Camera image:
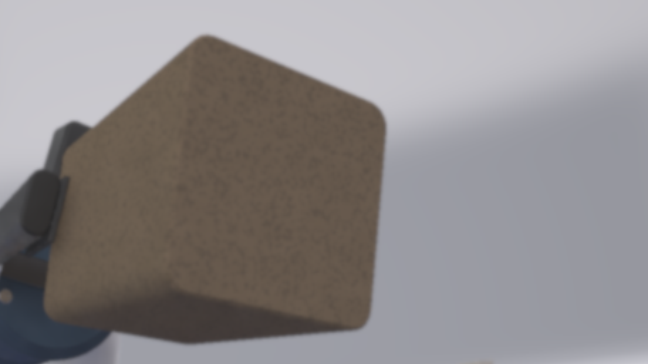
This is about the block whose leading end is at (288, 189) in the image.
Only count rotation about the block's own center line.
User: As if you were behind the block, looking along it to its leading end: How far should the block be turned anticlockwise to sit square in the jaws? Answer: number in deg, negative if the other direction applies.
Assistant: 6

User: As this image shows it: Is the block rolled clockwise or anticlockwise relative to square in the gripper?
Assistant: Anticlockwise

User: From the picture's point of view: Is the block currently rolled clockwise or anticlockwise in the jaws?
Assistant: Anticlockwise
